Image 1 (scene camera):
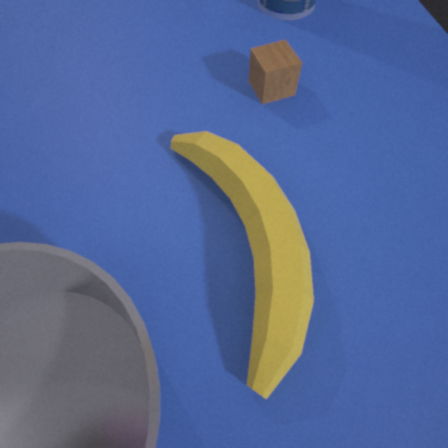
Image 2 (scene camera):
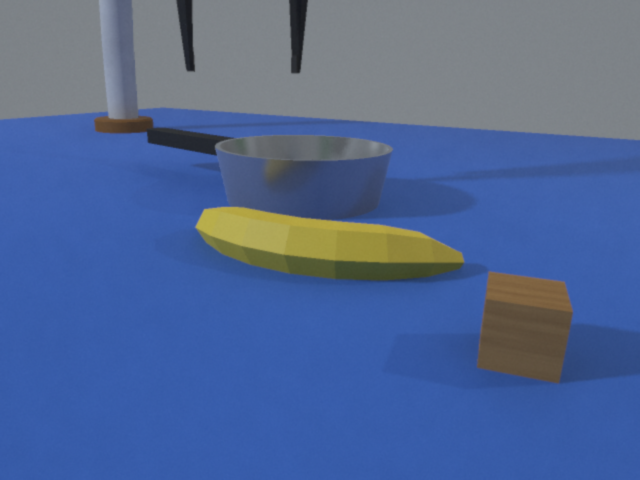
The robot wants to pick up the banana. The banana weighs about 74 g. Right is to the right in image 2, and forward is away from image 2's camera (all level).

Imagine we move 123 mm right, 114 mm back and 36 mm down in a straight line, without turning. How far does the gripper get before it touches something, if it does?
All the way
